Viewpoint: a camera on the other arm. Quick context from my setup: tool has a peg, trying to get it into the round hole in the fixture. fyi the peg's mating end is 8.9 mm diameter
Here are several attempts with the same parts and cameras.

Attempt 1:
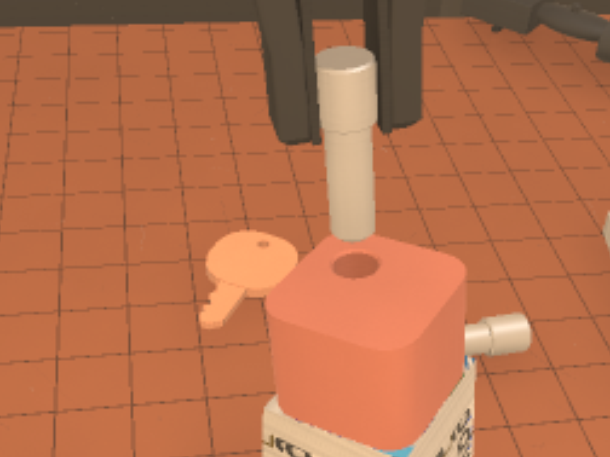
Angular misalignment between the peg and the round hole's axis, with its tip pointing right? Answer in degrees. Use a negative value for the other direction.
0
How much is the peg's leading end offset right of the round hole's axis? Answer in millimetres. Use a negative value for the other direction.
0.0
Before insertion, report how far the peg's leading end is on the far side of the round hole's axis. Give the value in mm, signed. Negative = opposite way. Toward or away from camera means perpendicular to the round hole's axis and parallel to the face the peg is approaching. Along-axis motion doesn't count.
0.0

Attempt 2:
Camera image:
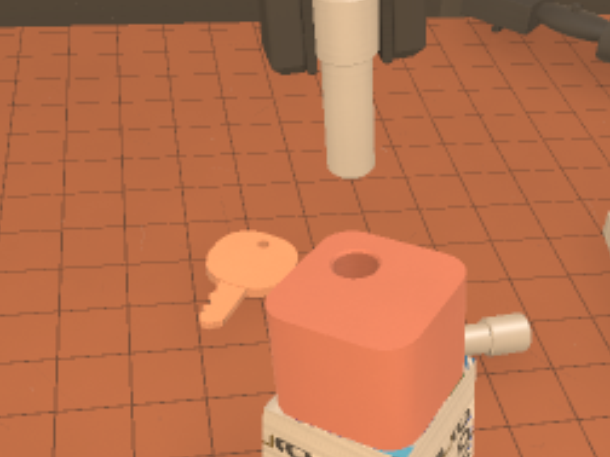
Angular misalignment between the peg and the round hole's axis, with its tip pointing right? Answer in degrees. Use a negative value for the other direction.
-1
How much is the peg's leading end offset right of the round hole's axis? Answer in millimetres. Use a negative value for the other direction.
+0.3
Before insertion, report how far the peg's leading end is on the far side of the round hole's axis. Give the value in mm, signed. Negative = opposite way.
-1.4

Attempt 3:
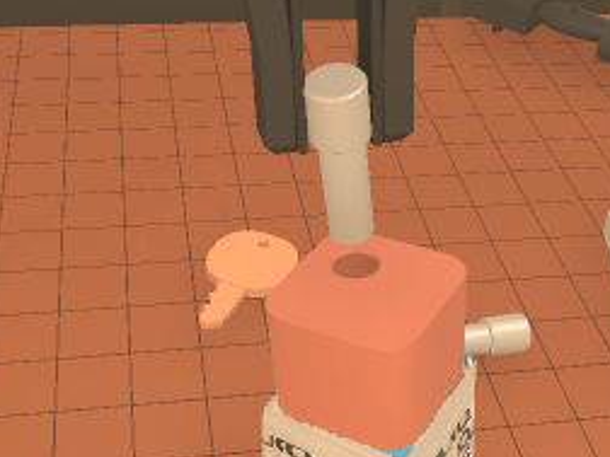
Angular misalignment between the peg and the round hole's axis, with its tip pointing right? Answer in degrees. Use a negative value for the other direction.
+2
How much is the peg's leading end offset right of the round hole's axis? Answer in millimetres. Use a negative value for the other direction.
-0.3
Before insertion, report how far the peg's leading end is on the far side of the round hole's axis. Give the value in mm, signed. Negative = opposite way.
+1.7

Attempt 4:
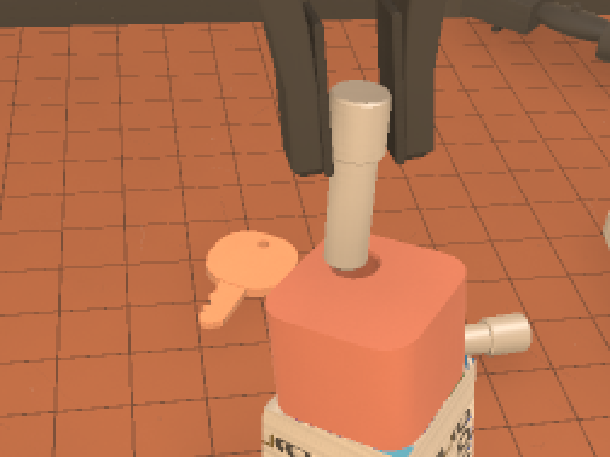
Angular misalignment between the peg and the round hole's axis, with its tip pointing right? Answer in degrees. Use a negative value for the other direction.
-8
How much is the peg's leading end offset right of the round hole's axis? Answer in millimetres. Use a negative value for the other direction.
-2.1
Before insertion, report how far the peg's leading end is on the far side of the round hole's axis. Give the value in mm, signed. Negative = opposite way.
-0.2

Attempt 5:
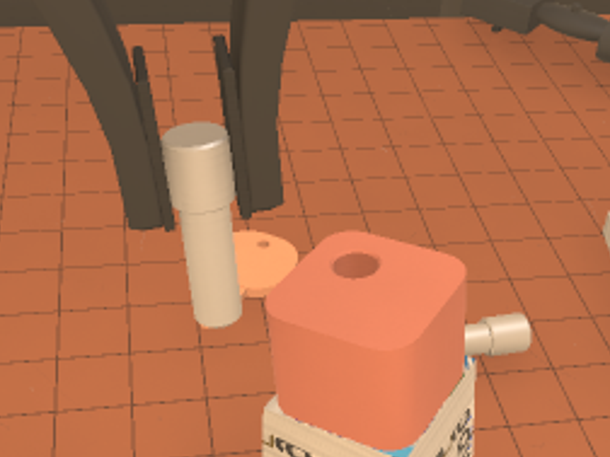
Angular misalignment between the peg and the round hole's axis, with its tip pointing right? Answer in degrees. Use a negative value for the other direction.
-1
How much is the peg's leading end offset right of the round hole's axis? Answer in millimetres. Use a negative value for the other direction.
-27.4
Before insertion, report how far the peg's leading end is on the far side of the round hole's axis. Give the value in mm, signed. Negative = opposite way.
-16.6

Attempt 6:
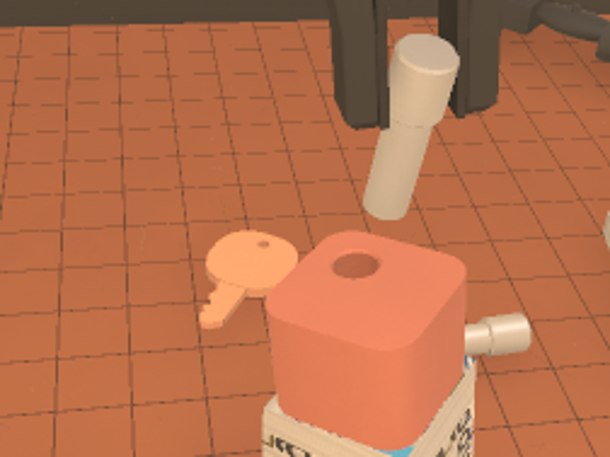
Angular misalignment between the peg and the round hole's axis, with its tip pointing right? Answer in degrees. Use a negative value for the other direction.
-13
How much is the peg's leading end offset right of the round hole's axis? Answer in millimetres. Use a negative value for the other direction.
+6.2
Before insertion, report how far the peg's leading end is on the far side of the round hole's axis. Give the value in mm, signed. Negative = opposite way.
+1.1

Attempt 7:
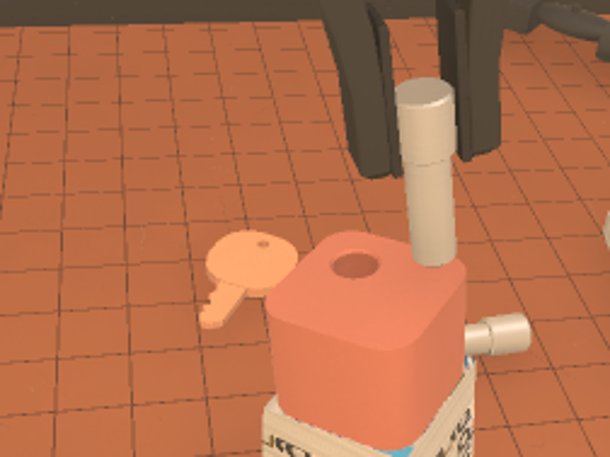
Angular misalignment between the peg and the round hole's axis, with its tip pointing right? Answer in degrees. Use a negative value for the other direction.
+4
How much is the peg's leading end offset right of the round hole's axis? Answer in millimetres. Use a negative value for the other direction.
+15.9
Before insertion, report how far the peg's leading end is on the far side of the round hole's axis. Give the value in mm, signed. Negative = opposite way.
-0.6

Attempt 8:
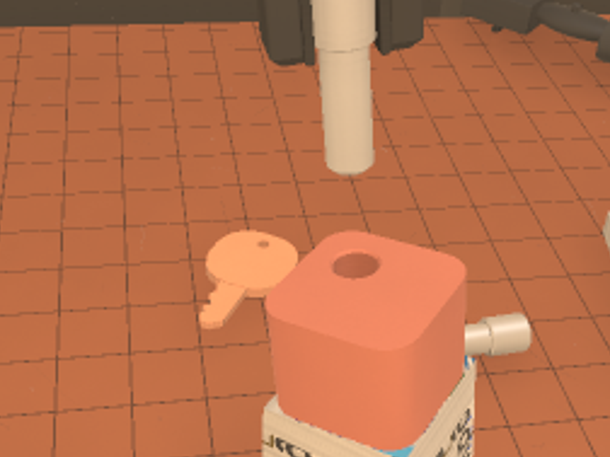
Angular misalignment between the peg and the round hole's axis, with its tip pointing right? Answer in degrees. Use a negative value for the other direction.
0
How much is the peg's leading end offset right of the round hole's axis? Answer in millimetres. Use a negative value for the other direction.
+0.1
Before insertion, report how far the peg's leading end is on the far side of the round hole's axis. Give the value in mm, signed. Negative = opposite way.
-2.2
